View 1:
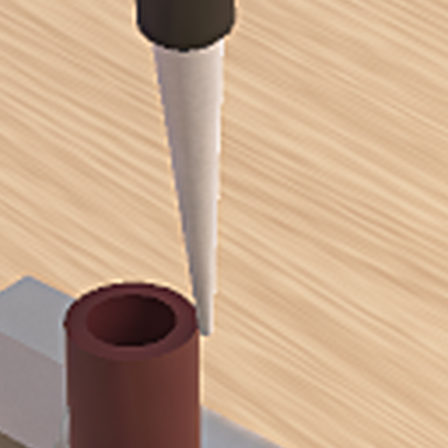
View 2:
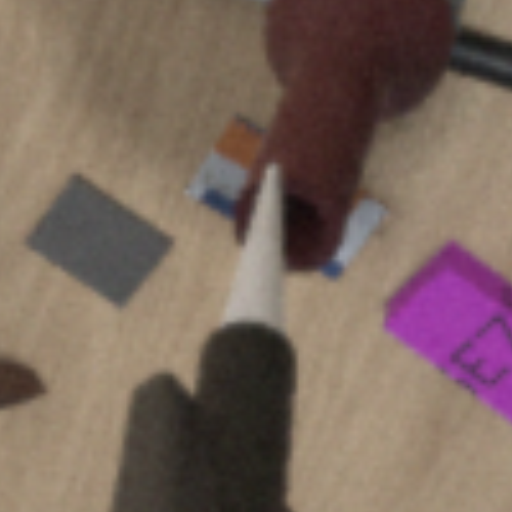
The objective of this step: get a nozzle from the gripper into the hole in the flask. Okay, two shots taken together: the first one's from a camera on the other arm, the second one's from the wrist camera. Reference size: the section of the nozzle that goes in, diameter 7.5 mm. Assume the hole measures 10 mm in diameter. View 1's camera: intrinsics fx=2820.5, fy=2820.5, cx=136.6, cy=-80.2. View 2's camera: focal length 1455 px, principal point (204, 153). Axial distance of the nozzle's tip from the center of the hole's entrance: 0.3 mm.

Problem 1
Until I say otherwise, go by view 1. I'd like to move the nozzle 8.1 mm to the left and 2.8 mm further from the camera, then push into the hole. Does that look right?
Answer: No. Tilt the nozzle's back end 2.0° to the right and 8.1° further from the camera, pivoting on its tip. Then make that move, and guide it straight in.
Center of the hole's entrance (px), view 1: (131, 320)
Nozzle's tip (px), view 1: (206, 331)
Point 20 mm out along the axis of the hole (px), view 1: (126, 164)
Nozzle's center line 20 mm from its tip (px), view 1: (197, 191)
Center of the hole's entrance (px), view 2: (287, 226)
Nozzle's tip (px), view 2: (273, 169)
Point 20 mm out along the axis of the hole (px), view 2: (255, 314)
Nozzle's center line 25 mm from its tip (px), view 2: (260, 272)
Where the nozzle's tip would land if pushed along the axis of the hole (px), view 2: (274, 168)
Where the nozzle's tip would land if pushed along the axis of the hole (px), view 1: (206, 333)
